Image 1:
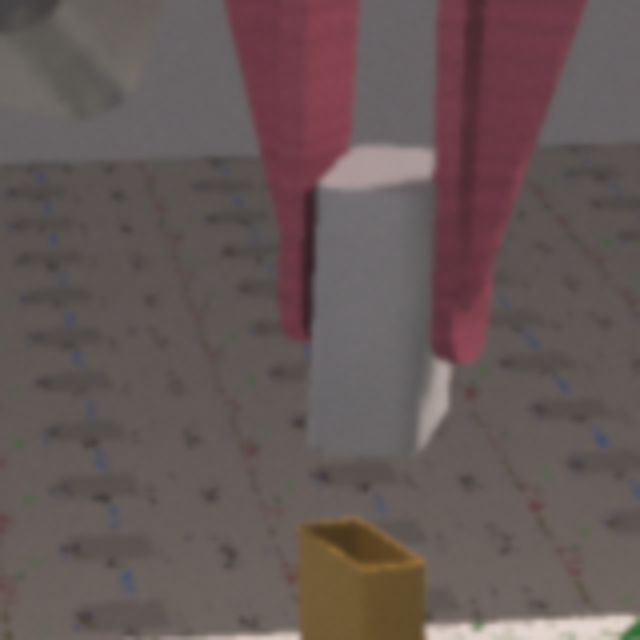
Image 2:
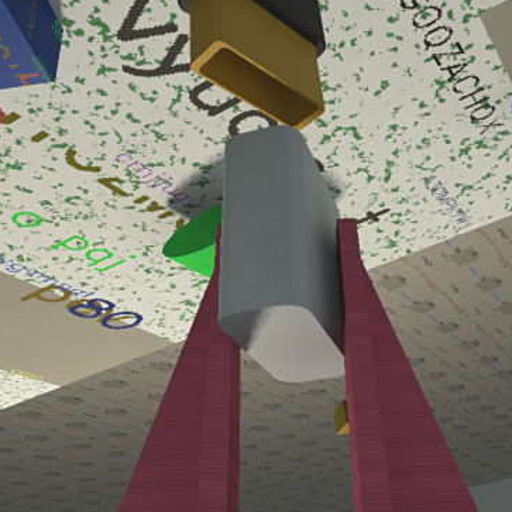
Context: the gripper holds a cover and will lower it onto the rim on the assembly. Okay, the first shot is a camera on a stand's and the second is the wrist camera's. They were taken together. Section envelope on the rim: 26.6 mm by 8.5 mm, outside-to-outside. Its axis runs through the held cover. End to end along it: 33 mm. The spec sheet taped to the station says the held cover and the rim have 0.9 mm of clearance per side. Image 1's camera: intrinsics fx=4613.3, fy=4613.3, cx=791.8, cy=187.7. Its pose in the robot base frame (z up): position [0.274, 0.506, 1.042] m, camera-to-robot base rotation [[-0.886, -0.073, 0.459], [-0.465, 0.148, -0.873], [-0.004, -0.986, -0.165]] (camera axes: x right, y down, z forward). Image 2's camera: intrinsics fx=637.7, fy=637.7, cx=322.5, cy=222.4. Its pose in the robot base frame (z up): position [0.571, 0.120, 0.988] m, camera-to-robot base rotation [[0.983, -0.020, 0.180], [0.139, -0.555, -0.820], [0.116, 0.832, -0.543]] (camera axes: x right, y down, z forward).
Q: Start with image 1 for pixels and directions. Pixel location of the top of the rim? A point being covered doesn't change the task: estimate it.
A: x=360, y=543
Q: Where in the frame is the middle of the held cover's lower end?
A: x=379, y=427
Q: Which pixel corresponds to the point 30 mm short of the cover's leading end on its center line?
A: x=389, y=194
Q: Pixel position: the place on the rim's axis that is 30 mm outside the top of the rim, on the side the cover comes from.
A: x=355, y=305
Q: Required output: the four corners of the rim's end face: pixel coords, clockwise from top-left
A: x=294, y=523, x=357, y=517, x=428, y=563, x=362, y=570
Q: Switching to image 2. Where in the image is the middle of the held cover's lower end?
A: x=286, y=181
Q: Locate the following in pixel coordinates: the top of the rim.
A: x=261, y=90
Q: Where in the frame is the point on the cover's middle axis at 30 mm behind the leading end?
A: x=290, y=330
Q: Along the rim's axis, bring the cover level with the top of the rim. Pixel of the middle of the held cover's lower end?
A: x=281, y=134
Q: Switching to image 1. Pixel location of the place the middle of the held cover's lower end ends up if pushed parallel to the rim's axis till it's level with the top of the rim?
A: x=380, y=518
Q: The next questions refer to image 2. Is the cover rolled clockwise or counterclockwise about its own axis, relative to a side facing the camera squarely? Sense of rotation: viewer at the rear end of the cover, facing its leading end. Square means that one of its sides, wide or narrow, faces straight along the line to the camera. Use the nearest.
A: Counterclockwise
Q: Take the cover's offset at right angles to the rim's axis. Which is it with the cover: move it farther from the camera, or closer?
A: Move it closer to the camera, 13 mm.
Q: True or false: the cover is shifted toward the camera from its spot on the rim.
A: False
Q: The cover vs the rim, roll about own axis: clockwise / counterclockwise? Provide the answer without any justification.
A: Clockwise
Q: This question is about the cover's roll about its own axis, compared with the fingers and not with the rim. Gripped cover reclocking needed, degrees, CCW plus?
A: -16.4°
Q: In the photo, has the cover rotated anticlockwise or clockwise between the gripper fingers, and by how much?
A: It has rotated 16.4° anticlockwise between the fingers.
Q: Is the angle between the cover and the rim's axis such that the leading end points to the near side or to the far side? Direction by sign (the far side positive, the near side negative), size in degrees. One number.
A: -0.6
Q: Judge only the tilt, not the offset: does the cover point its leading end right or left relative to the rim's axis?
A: Right
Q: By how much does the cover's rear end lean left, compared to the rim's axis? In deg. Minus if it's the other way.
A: +3.6
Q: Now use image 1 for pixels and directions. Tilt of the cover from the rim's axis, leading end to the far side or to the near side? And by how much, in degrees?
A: Far side, 1.0 degrees
